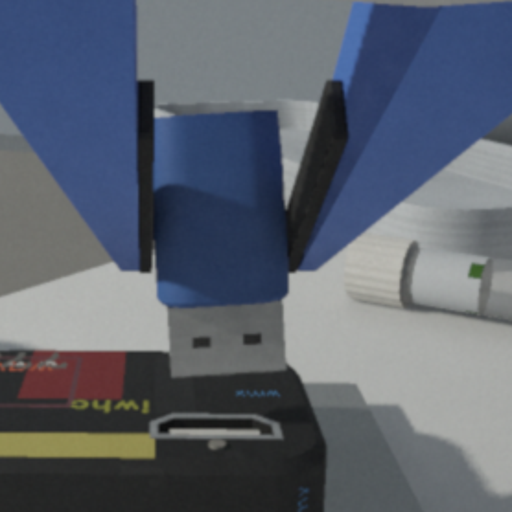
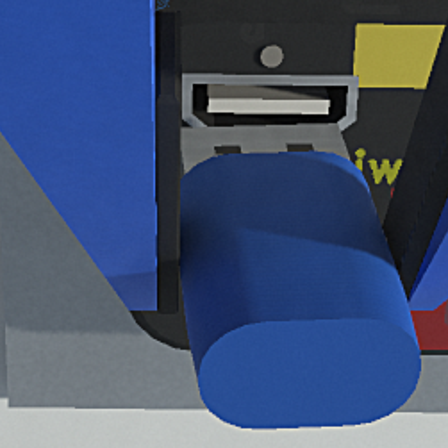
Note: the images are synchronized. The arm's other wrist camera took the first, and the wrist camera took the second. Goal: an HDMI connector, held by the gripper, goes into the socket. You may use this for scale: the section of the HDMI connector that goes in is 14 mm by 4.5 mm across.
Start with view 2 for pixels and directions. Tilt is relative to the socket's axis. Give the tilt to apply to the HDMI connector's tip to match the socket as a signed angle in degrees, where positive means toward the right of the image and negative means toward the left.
+2.3°
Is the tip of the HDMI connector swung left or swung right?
It's swung left.
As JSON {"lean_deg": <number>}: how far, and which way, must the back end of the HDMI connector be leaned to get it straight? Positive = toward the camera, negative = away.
{"lean_deg": 9.5}
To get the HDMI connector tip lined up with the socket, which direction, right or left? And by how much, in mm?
Right, 2 mm
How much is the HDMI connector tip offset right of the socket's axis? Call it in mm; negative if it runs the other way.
-2
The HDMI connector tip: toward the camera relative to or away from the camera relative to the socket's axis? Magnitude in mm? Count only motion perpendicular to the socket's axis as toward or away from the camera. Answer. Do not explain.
Away, 1 mm
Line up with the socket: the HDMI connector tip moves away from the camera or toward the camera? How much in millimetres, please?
Toward, 1 mm
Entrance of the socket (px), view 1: [214, 426]
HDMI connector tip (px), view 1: [227, 370]
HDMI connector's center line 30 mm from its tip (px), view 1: [213, 128]
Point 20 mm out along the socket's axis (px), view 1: [218, 273]
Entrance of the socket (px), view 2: [269, 109]
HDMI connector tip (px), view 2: [257, 146]
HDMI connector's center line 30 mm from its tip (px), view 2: [306, 359]
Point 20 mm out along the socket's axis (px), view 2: [284, 194]
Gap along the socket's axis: 7 mm
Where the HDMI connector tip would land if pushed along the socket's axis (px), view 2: [252, 118]
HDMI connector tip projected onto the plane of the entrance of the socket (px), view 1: [225, 423]
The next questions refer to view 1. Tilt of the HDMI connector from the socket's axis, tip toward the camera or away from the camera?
Toward
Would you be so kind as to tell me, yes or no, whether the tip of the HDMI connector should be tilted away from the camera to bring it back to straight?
Yes
